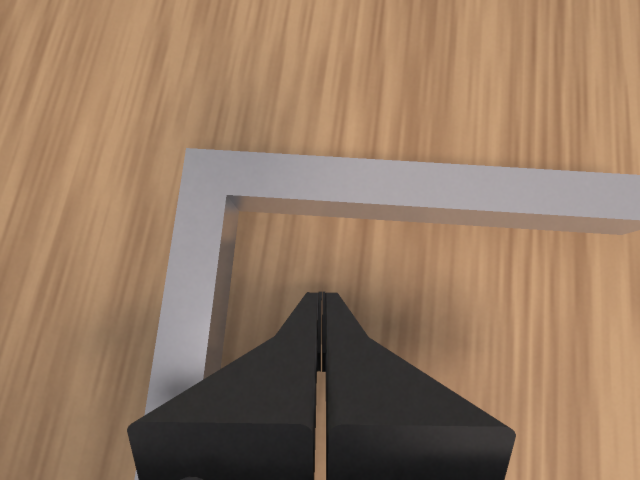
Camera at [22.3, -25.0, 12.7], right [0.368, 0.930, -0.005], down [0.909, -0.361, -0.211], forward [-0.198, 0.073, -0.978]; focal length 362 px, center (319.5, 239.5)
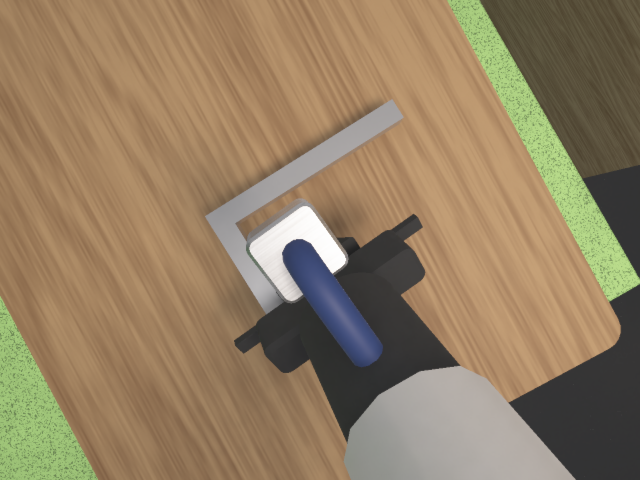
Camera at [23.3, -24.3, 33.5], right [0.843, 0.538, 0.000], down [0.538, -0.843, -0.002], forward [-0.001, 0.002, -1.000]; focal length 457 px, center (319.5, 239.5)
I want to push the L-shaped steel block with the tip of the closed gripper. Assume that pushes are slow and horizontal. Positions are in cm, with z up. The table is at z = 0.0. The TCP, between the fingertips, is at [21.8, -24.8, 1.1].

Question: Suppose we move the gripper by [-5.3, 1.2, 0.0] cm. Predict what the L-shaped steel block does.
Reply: It slides, and turns clockwise by about 10° (seen from above).

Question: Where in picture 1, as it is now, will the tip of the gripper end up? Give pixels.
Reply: [298, 142]

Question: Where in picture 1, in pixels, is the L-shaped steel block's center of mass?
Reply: [339, 239]

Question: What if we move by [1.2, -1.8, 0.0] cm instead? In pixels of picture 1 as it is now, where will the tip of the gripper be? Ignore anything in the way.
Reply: [283, 357]

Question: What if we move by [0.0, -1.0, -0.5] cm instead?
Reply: [294, 311]

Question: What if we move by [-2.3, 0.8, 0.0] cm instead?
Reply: [318, 225]
